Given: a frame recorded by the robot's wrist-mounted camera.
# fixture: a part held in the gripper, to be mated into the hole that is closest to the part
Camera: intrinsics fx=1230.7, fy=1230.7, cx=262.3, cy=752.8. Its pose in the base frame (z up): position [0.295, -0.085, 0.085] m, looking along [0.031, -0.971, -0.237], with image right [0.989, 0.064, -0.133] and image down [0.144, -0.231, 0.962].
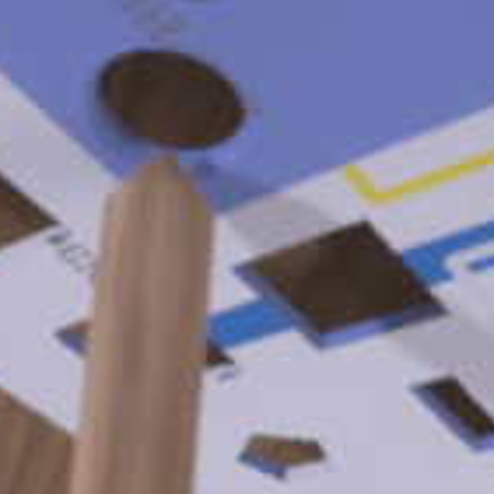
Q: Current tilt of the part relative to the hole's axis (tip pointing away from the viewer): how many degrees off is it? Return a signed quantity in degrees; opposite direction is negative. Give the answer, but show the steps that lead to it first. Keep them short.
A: If it were straight, the part would be seen about 52° from end-on
It's seen about 49° from end-on
Its tail end leans 52 - 49 = 3° toward the viewer, so its tip points away from the viewer
=> 3
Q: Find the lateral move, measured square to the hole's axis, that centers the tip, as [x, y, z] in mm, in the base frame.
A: [0.2, 3.8, 0.0]
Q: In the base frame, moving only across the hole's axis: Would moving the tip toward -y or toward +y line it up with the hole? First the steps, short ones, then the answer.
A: Move to the right ≈ -0.3 mm, along [0.99, -0.14, 0.00]
Move away from the viewer ≈ -3.8 mm, along [-0.14, -0.99, 0.00]
y: -0.3 × -0.14 + -3.8 × -0.99 = 3.8 mm
=> +y
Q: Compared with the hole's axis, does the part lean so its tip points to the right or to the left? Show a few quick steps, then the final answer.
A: Tip at [164, 163]
20 mm back along its center line: [143, 382]
If it were straight, that would be at [124, 387]
The difference has a component of 17.3 px to the right
At about 13.42 px/mm, that's 17.3 / 13.42 = 1.3 mm
Its tail end leans asin(1.3 / 20) = 4° that way, so its tip points to the left
=> left
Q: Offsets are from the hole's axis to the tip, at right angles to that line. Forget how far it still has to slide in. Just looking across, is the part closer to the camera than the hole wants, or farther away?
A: farther away
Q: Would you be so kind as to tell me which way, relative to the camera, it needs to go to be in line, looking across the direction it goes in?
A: Toward the camera
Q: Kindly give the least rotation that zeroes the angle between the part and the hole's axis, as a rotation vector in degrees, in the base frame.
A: [3, -4, 0]
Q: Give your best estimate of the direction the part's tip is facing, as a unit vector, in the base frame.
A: [-0.07, -0.05, -1.00]
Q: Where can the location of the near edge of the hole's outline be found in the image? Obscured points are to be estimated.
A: [178, 60]
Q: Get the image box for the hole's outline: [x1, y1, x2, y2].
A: [94, 57, 243, 170]
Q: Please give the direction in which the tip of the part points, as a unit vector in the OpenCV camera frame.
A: [0.06, -0.96, 0.28]
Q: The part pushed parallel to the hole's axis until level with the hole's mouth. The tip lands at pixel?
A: [166, 151]
